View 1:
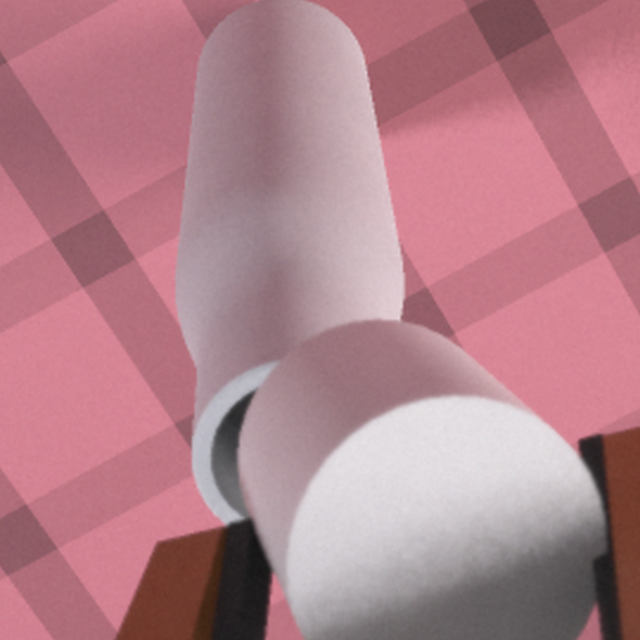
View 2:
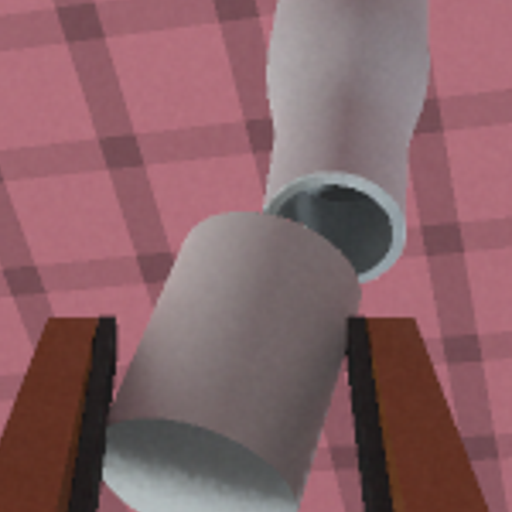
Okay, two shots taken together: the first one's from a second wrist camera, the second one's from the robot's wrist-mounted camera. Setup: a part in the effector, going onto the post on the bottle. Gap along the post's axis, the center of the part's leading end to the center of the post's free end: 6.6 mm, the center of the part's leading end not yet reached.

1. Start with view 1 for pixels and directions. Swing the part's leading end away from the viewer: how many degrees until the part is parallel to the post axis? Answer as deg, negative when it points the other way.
-12
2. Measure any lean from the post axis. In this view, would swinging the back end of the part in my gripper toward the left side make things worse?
No
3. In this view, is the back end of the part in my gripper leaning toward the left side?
No
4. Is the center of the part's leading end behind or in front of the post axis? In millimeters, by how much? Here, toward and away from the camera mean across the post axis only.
3.1 mm in front
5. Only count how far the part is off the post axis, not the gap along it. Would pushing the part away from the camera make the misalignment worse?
No
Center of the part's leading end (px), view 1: (372, 452)
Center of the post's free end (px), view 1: (296, 456)
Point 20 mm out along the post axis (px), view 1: (301, 583)
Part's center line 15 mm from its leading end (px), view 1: (410, 503)
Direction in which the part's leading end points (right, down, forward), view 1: [-0.24, -0.07, 0.97]
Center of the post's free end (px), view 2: (332, 232)
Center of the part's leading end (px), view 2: (271, 275)
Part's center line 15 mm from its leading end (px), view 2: (232, 379)
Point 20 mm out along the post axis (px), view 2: (322, 350)
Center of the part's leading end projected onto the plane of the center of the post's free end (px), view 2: (276, 239)
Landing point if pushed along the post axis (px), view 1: (368, 415)
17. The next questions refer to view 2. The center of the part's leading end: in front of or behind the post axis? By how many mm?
2.1 mm behind
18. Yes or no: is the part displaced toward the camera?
No
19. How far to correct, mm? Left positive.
-6.6 mm
